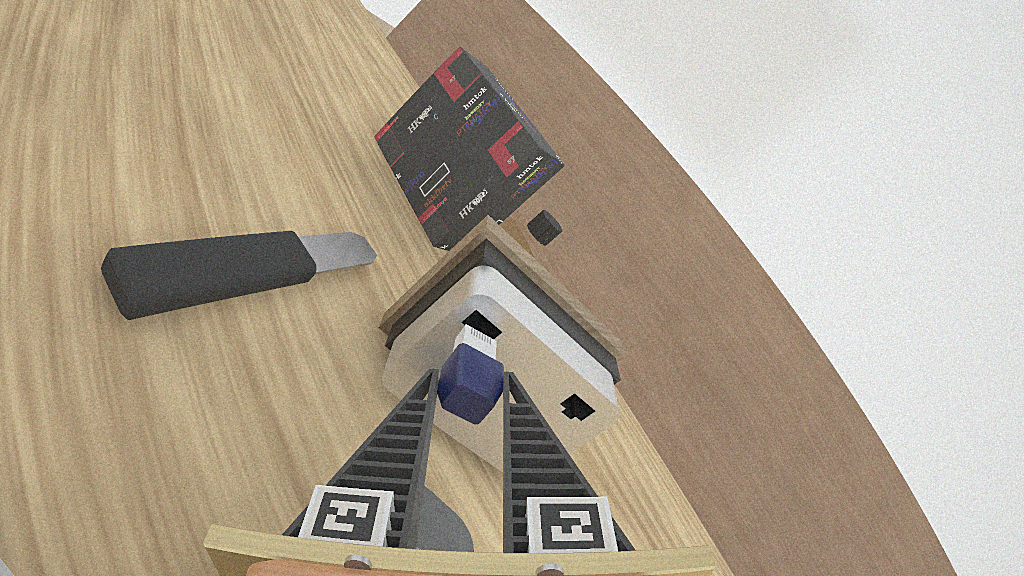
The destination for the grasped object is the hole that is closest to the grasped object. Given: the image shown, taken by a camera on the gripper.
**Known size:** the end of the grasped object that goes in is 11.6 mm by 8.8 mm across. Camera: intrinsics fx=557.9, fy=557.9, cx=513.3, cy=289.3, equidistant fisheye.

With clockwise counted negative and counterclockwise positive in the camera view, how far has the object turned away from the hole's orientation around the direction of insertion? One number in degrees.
+12°
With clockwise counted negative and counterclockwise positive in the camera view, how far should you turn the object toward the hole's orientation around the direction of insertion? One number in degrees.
-12°
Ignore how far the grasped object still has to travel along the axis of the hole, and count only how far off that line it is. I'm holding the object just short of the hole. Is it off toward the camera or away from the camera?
It's off away from the camera.
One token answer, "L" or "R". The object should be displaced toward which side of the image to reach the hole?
R
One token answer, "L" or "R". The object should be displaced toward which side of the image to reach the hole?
R
